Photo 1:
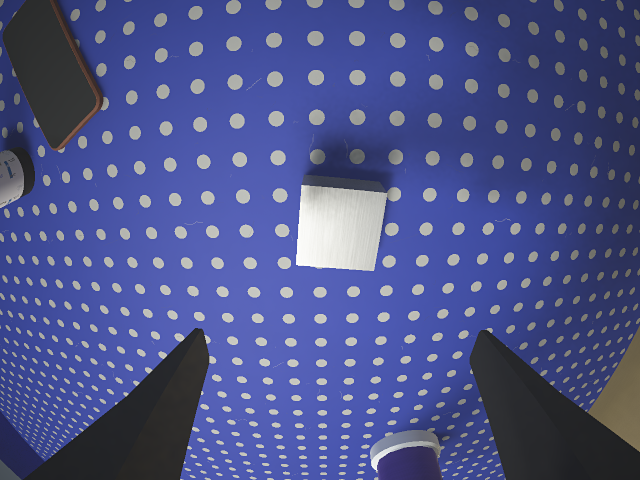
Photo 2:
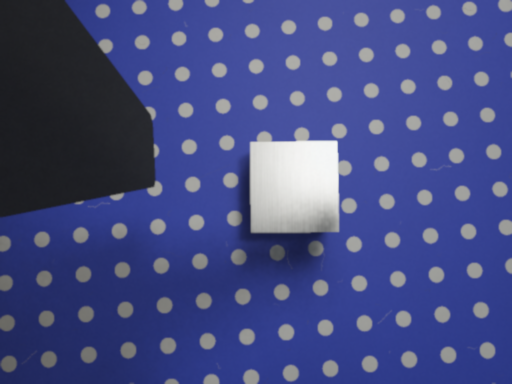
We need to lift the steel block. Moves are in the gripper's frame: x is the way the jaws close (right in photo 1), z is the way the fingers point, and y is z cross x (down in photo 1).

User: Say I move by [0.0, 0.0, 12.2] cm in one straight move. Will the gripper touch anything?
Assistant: No

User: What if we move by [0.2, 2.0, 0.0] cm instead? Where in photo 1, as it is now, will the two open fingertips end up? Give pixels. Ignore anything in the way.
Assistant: [221, 381] and [465, 380]

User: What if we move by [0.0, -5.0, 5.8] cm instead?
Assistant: [231, 171] and [448, 177]

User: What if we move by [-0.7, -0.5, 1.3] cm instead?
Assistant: [195, 311] and [450, 315]
